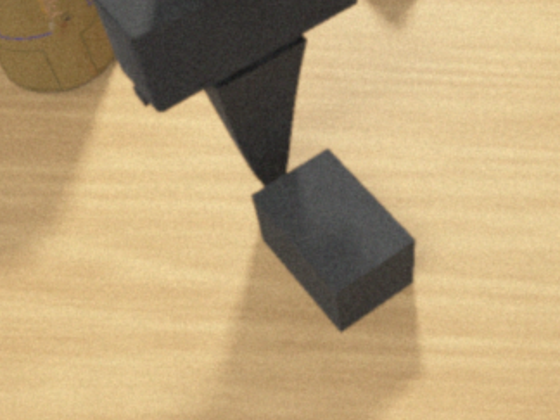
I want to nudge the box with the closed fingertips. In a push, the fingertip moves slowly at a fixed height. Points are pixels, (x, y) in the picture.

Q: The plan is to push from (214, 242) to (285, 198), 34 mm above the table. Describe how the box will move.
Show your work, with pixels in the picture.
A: In the picture, it goes mostly right.
The center of mass is at (334, 239). Projected to the push's height, it's at (332, 226).
The push's line passes above the center of mass.
Pushing right, above the center of mass, turns it clockwise.
Answer: It slides, and turns clockwise by about 25° (seen from above).
